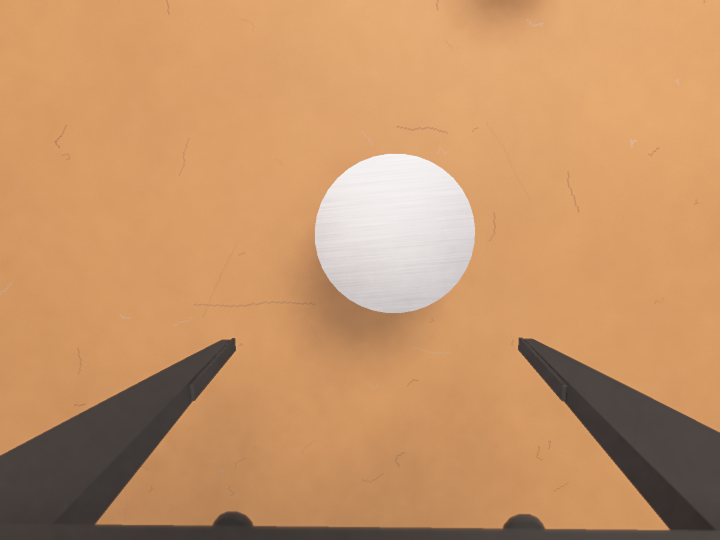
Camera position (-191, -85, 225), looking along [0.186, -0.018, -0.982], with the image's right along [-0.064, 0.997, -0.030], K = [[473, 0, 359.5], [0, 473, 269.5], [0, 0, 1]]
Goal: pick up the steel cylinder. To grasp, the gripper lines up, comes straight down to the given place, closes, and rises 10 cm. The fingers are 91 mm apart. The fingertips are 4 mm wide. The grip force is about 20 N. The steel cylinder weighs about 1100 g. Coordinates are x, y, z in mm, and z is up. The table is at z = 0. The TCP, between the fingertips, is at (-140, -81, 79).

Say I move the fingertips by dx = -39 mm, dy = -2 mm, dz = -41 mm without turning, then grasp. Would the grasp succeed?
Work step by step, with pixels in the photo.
Open fingertips: (263, 215) and (495, 213)
Their height above the table: 38 mm
Way in: clear.
The fingers overlap it by 20 mm from their tips.
Width at the pads: 55 mm
Once gripped, the pads press on it about 10° from head-on.
Weight: about 1100 g
Center of mass: (391, 227), 6 mm horizontally from the middle of where it's gripped
The pads can hold that.
Answer: Yes.

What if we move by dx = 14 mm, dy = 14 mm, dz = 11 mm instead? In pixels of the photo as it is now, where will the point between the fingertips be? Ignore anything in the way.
(417, 403)

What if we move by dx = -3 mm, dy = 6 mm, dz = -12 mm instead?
(392, 325)

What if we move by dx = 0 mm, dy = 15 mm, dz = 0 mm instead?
(421, 347)

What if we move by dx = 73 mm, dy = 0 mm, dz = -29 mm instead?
(363, 488)
